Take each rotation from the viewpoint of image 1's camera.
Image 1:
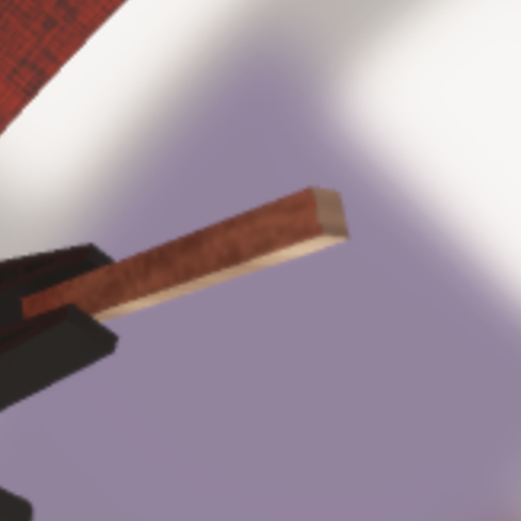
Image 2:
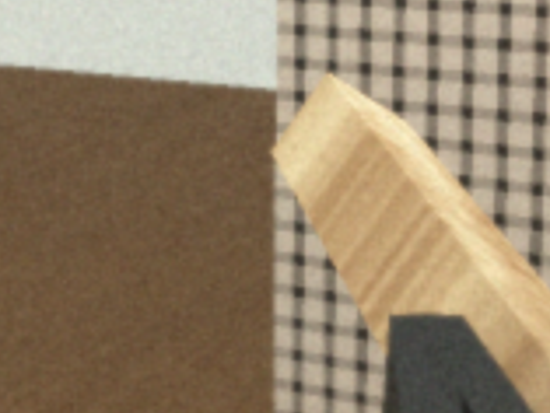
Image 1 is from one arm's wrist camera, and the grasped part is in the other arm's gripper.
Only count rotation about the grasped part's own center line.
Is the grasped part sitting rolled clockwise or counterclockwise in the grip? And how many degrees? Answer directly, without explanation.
32 degrees counterclockwise
